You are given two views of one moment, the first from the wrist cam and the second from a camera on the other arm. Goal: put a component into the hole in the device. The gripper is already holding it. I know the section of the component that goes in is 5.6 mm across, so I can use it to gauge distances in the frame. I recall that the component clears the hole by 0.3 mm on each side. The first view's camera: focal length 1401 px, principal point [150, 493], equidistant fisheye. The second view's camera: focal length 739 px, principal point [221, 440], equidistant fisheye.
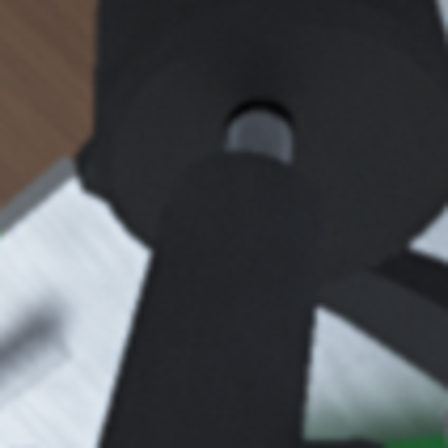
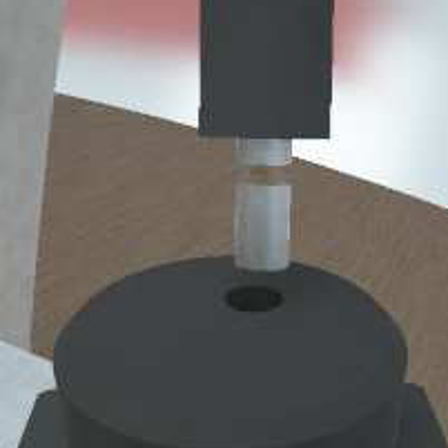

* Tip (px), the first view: [260, 138]
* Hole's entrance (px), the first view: [260, 125]
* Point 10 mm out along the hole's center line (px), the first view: [269, 199]
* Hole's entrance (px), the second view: [253, 298]
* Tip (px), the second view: [261, 265]
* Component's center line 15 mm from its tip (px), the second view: [264, 122]
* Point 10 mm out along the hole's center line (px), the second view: [253, 209]
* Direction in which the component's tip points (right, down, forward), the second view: [-0.01, 0.91, 0.42]
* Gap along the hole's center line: 3.3 mm
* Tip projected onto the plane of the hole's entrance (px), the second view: [261, 294]
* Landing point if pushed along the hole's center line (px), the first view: [257, 114]
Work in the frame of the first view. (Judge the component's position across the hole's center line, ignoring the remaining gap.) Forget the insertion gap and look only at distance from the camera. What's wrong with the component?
Too close to the camera.
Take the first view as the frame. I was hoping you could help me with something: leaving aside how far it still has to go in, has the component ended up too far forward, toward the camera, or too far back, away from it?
forward
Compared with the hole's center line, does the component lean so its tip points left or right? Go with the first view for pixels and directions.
Right
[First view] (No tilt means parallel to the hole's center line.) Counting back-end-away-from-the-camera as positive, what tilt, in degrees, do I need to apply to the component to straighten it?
11 degrees
